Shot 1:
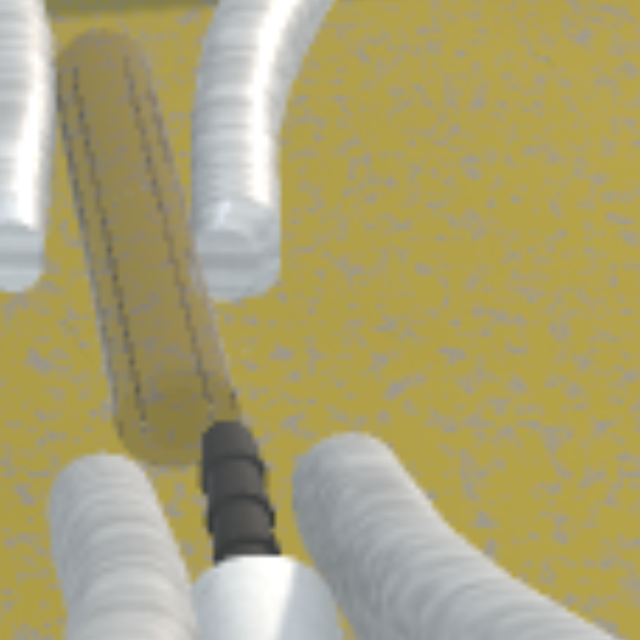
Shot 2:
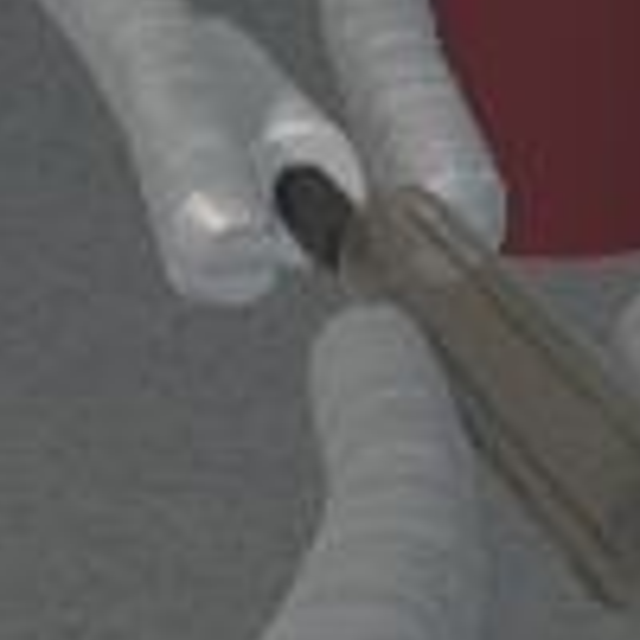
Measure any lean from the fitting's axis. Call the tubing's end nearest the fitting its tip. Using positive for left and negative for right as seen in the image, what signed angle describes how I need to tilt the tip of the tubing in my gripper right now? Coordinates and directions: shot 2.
-3°

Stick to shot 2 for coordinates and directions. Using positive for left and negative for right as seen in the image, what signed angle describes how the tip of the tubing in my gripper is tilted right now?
3°

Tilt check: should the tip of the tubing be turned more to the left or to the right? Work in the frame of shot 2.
right

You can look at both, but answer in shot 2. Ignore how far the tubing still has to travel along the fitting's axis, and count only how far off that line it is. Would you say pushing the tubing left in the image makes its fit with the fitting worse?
No

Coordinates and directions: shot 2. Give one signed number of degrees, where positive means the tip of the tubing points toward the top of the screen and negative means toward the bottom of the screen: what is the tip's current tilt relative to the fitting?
3

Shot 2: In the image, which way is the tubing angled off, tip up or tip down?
Tip up
